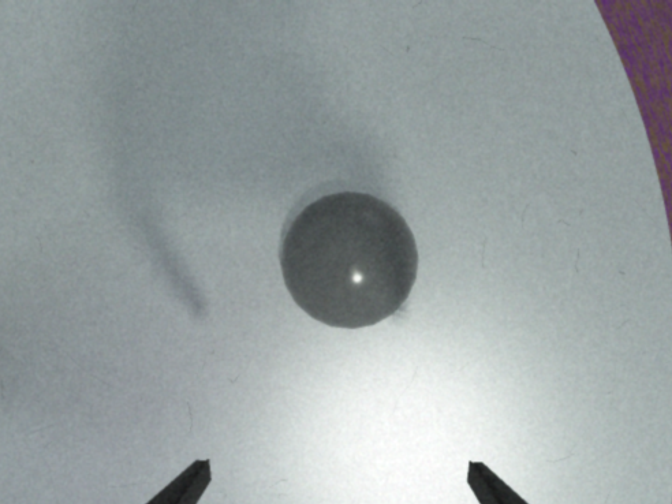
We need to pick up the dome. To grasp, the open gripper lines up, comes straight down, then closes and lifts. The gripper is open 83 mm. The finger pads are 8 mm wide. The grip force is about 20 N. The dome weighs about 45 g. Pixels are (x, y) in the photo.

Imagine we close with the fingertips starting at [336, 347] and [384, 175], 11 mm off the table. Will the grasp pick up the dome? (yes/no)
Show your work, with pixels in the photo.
Way in: clear.
The fingers overlap it by 22 mm from their tips.
Width at the pads: 61 mm
Once gripped, the pads press on it about 25° from head-on.
Weight: about 45 g
Center of mass: [350, 259], 5 mm horizontally from the middle of where it's gripped
The pads can hold that.
Answer: yes
